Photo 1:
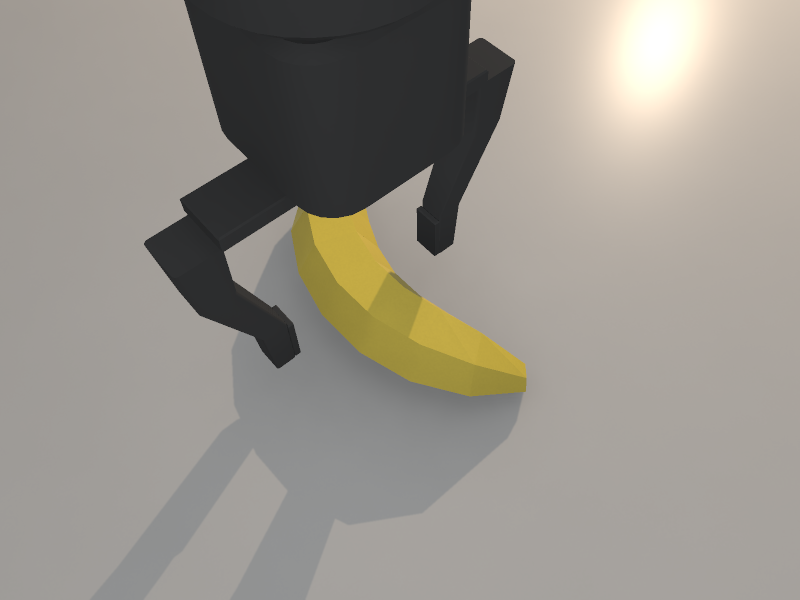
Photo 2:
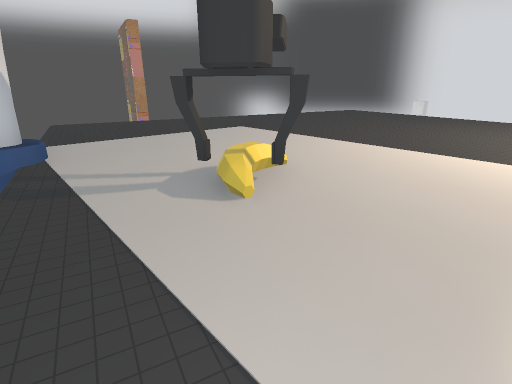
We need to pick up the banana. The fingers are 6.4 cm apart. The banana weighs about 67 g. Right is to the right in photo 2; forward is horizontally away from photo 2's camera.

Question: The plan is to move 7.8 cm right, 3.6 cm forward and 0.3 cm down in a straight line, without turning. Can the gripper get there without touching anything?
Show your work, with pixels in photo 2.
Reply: Path of the gripper's tip: (240, 161) to (313, 156)
Height above the table: 1.4 cm to 1.1 cm
After 2.2 cm, a finger hits the banana at (228, 158).
Answer: No.
